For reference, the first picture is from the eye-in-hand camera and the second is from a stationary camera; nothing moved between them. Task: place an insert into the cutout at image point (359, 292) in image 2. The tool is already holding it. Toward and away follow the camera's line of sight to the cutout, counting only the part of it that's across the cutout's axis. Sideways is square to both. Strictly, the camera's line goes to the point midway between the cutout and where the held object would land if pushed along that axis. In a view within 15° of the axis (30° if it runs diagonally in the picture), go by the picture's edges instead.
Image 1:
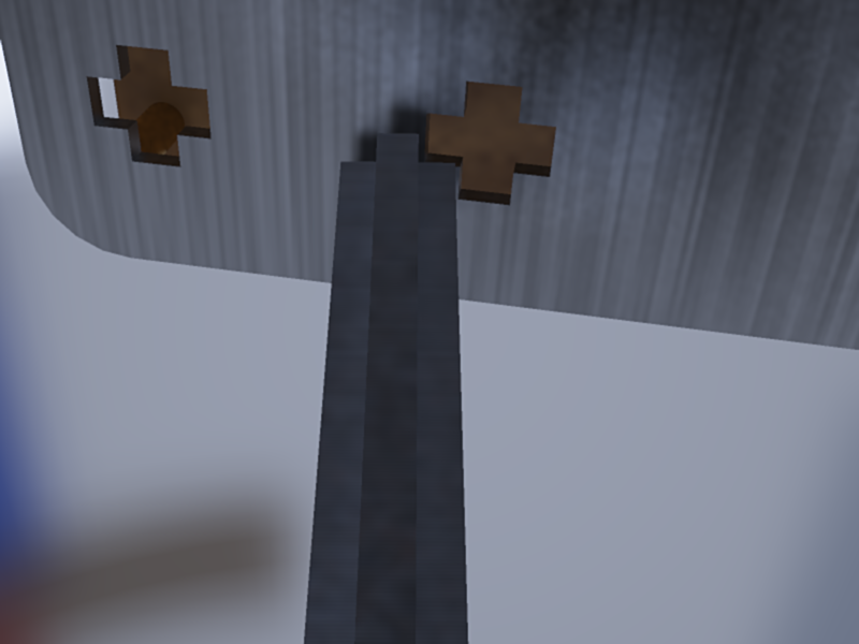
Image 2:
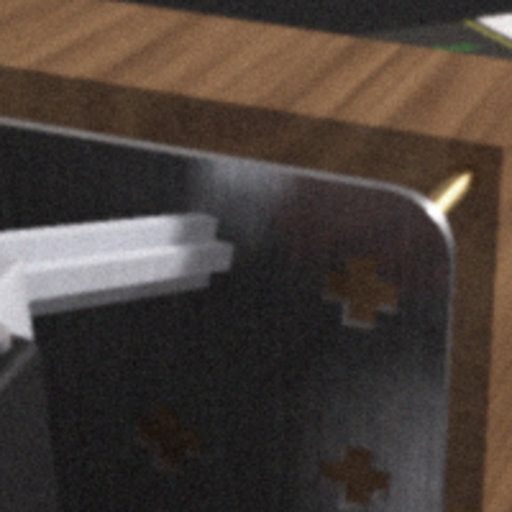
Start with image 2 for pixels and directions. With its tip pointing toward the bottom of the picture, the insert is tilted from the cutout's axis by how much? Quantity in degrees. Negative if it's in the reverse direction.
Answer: +18
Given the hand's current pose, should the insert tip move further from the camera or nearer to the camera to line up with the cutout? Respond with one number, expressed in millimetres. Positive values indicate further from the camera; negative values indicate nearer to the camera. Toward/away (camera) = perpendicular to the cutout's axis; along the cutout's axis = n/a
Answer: -13.6
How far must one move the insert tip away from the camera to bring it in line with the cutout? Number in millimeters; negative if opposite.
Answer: -13.6
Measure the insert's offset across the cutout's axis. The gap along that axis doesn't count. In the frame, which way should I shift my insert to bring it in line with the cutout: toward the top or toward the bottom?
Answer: bottom
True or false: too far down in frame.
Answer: False
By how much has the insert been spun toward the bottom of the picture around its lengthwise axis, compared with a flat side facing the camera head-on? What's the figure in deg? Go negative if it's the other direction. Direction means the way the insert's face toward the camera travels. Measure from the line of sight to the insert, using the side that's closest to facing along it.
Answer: +18
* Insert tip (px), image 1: [397, 176]
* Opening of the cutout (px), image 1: [149, 108]
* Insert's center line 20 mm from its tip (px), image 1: [393, 347]
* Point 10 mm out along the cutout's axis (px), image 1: [105, 151]
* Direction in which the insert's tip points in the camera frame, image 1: [0.00, -0.78, 0.62]
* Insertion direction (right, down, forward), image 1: [0.16, -0.56, 0.81]
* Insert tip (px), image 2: [202, 249]
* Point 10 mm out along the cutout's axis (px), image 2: [333, 320]
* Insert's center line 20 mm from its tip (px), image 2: [117, 261]
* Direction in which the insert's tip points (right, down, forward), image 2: [0.39, -0.03, 0.92]
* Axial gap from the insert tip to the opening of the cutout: 2.0 mm
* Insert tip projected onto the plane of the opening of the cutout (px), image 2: [208, 244]
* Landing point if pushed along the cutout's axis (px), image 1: [401, 167]
